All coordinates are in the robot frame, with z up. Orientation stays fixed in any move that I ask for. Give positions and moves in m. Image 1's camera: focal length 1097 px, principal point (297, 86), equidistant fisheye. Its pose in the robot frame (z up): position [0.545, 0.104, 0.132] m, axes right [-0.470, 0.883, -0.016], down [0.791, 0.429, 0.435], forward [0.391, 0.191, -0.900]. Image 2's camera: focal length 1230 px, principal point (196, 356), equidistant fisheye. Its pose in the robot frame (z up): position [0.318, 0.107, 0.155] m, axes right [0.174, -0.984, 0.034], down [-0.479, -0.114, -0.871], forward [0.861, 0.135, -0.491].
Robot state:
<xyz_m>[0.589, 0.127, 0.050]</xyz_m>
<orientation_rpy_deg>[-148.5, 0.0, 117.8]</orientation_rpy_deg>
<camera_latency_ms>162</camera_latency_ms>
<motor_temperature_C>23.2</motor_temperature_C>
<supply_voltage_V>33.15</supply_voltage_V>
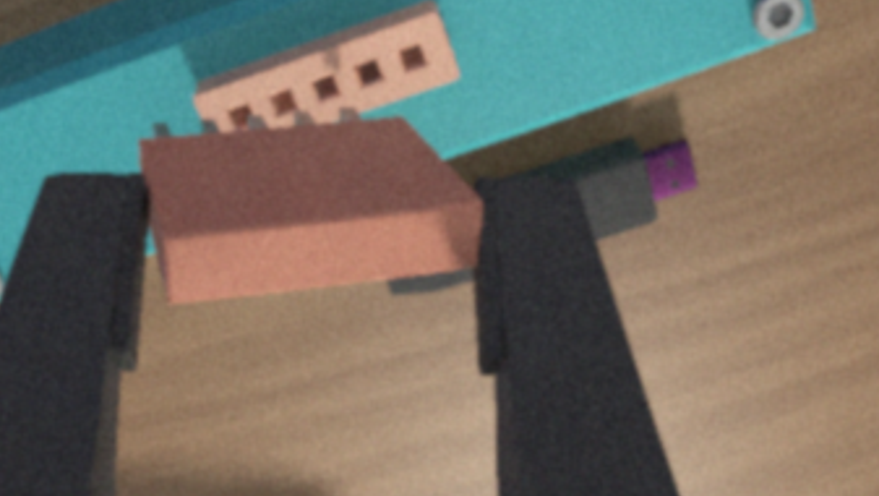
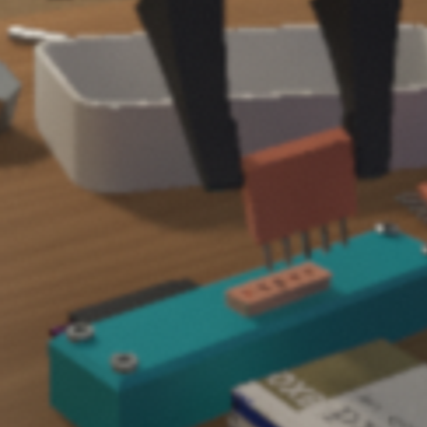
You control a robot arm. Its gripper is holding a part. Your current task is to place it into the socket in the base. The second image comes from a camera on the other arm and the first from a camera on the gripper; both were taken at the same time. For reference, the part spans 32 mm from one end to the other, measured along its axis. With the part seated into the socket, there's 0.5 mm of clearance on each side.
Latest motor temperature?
23.2 C

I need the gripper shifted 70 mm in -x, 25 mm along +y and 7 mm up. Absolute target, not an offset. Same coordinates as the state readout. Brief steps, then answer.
Now at [0.589, 0.127, 0.050]
Move by [-0.070, 0.025, 0.007]
x: 0.589 - 0.070 = 0.519
y: 0.127 + 0.025 = 0.152
z: 0.050 + 0.007 = 0.057
So: [0.519, 0.152, 0.057]
